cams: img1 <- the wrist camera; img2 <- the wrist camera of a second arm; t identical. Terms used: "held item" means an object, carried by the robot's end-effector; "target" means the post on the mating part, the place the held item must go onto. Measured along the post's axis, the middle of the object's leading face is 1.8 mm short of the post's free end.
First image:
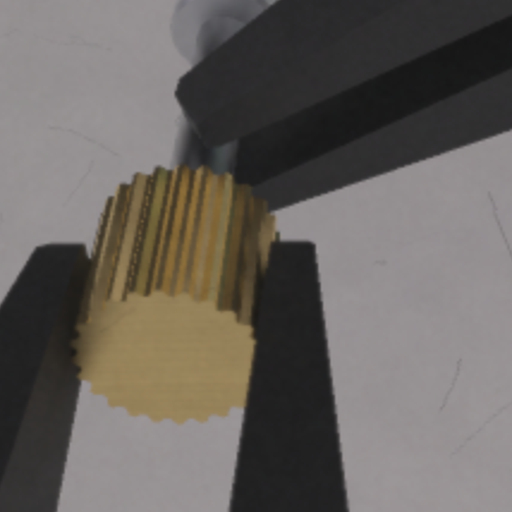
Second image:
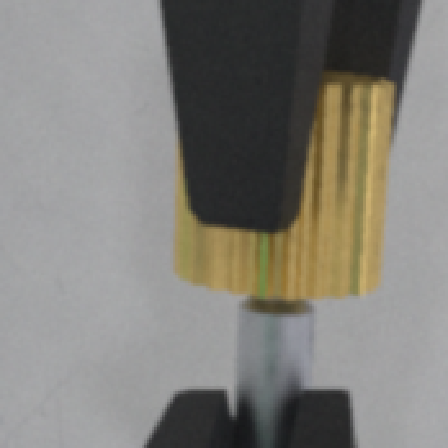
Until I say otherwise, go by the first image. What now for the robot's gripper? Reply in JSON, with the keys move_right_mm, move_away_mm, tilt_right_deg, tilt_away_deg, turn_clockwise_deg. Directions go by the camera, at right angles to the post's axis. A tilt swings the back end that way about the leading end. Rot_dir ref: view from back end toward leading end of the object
{"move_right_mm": -0.1, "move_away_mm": 0.0, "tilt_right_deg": -1, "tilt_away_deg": 0, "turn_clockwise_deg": 0}
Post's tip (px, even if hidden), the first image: (192, 222)
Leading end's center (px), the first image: (190, 233)
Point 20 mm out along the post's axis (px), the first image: (166, 358)
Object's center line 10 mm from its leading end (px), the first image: (179, 299)
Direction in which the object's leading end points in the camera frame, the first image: [-0.02, -0.70, 0.71]
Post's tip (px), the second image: (277, 296)
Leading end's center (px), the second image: (278, 277)
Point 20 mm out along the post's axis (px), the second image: (289, 77)
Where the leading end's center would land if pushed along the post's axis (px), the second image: (277, 296)
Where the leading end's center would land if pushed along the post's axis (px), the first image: (193, 222)
